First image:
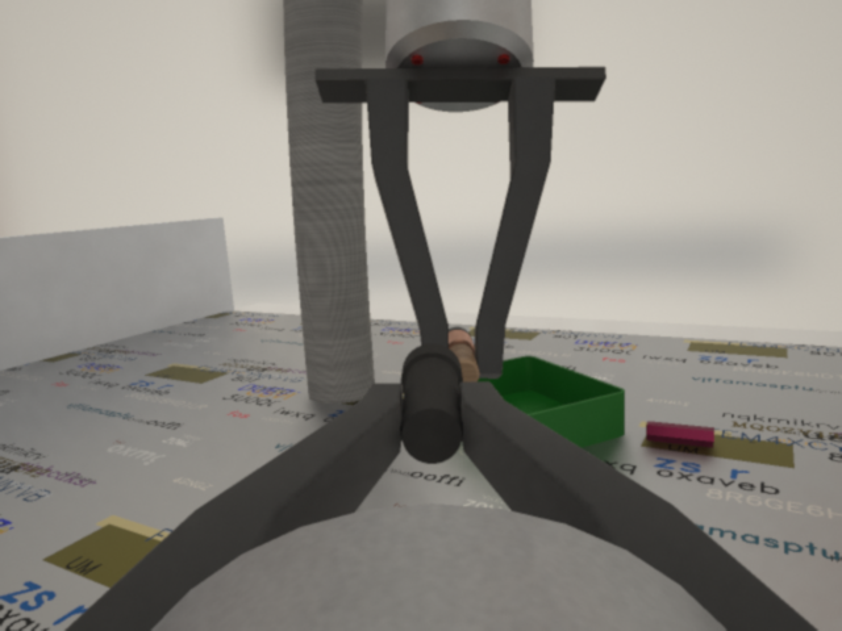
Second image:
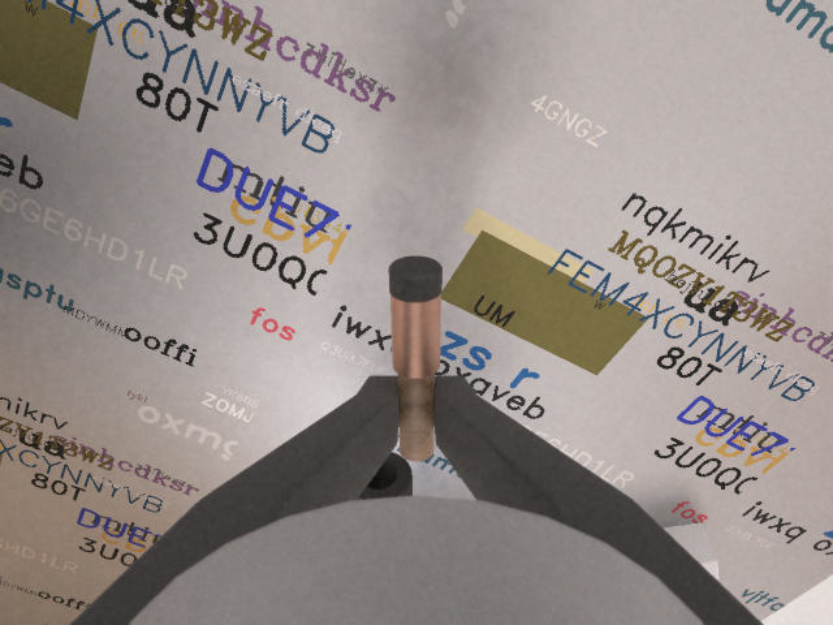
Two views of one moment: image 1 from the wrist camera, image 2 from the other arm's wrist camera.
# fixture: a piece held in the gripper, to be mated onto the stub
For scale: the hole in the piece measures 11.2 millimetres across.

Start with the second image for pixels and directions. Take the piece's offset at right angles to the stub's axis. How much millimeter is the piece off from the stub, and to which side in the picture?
12 mm to the left
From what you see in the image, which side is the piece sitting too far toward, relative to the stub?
The left
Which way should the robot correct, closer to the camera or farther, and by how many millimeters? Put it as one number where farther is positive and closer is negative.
+2 mm
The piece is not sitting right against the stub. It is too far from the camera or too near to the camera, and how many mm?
Too near to the camera, by 2 mm.
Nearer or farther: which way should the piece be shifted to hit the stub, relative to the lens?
Farther
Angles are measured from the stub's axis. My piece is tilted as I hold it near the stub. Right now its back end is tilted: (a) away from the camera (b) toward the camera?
a
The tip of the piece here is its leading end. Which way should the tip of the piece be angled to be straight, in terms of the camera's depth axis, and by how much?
Away from the camera, 5°
